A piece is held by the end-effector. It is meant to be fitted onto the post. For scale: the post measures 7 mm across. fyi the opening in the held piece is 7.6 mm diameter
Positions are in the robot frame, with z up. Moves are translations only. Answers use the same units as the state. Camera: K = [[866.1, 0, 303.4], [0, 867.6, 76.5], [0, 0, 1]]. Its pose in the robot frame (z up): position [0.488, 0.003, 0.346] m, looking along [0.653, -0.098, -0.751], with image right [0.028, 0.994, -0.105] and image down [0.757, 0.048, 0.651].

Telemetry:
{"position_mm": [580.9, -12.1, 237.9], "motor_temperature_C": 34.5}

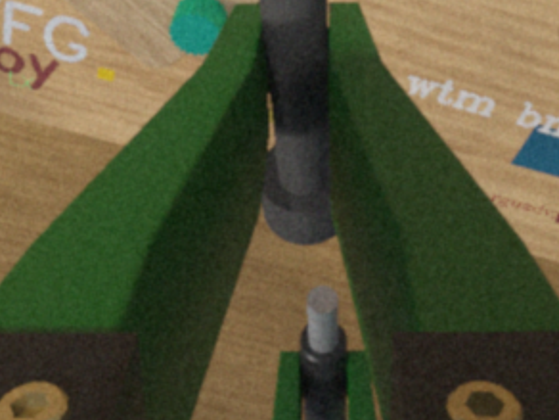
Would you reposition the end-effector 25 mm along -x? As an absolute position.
[555.9, -12.1, 237.9]
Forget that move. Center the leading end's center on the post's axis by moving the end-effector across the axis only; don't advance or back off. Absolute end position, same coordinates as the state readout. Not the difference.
[581.0, -9.4, 238.9]
